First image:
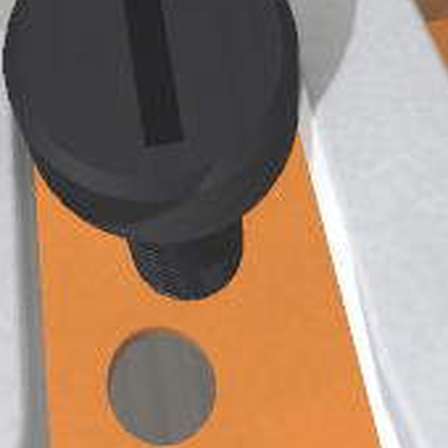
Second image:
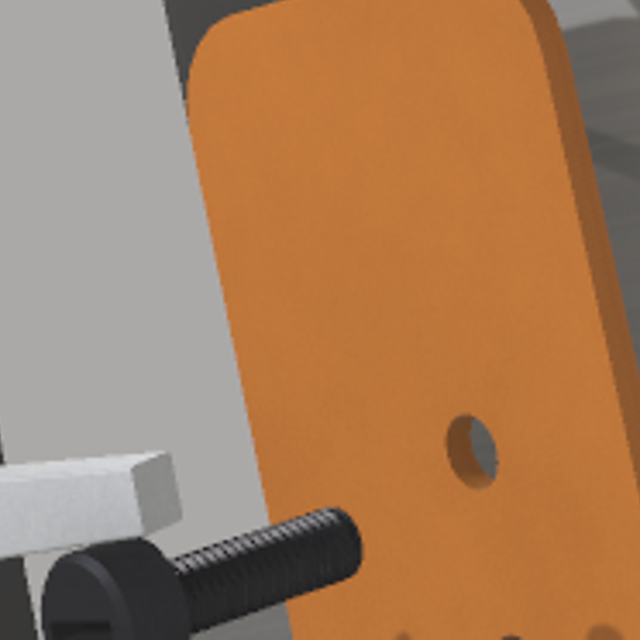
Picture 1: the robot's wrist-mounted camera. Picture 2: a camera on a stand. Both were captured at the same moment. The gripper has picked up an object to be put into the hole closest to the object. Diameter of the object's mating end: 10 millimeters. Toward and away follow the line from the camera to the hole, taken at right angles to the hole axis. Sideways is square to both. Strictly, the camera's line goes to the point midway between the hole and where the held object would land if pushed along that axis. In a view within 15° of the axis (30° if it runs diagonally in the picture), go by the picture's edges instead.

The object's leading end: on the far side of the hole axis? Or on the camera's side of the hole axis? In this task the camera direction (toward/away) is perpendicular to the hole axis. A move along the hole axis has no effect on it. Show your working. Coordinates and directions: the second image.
Tip at (340, 541), hole at (471, 452)
Gap along the axis ≈ 30.5 mm
Pushed straight in, it lands at (503, 483)
Its miss has a component of 20.2 px towards the camera
Scale that way ≈ 4.5 px/mm
Offset = 20.2 / 4.5 = 4.5 mm
Final answer: camera's side
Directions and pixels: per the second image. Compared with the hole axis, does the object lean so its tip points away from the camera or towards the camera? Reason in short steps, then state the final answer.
Tip at (340, 541)
30 mm back along its center line: (164, 602)
If it were straight, that would be at (159, 606)
The difference has a component of 5.1 px towards the camera
At about 4.34 px/mm, that's 5.1 / 4.34 = 1.2 mm
Its tail end leans asin(1.2 / 30) = 2° that way, so its tip points away from the camera
Final answer: away
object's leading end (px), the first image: (187, 242)
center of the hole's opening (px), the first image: (161, 383)
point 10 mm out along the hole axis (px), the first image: (156, 364)
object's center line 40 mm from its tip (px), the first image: (151, 61)
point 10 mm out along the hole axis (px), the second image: (420, 470)
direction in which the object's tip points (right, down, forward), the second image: [0.71, -0.06, 0.70]
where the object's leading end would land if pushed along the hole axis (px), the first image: (198, 319)
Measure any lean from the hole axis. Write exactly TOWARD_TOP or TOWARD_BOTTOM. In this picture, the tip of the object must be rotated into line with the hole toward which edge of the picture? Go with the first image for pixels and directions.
TOWARD_TOP
